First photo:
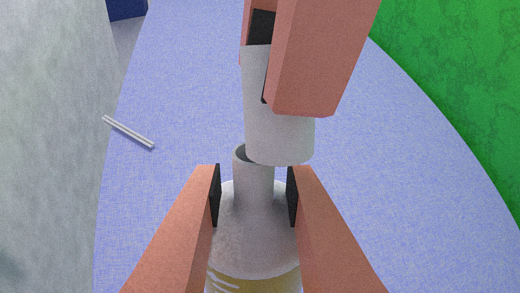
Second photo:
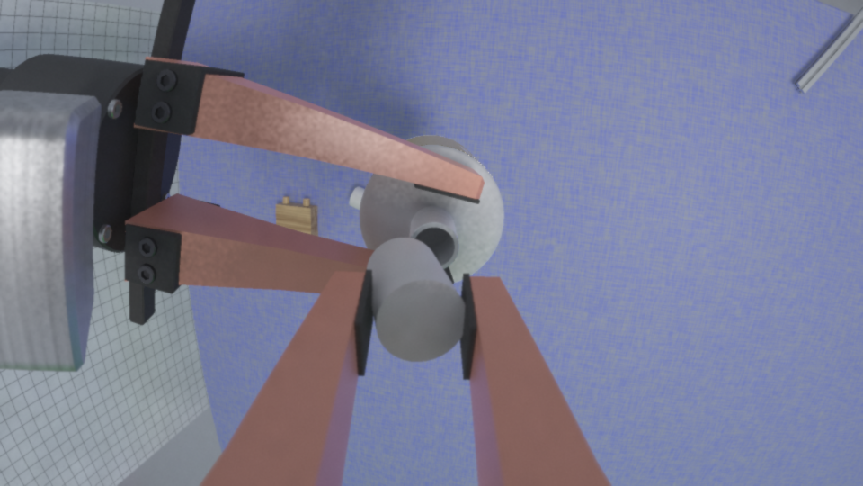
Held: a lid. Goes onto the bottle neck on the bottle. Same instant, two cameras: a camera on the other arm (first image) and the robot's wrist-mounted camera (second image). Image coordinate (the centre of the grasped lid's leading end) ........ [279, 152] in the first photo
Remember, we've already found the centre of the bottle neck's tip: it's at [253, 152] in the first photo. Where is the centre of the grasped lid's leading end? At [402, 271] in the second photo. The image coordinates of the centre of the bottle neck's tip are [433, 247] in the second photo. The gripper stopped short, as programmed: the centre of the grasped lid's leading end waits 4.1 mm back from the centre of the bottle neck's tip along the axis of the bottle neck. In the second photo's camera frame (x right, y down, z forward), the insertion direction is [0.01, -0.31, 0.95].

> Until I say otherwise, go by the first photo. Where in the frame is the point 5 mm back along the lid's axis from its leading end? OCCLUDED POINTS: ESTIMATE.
[279, 133]
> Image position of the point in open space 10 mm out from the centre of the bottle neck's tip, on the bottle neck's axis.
[253, 120]
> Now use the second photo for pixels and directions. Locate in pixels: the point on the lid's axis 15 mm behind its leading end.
[412, 296]
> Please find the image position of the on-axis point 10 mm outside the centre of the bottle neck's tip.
[434, 261]
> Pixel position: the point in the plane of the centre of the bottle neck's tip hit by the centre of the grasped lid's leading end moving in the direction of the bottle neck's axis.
[402, 265]
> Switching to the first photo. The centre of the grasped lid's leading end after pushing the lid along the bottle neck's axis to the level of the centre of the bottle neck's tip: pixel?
[279, 164]
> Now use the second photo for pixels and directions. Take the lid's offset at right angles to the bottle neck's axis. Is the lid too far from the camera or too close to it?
Too far from the camera, by 5.2 mm.
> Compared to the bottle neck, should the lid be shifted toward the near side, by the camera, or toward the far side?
Toward the near side, 5.2 mm.
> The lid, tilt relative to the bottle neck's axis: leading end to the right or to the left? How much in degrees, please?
11° left
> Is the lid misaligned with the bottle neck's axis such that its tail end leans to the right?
Yes
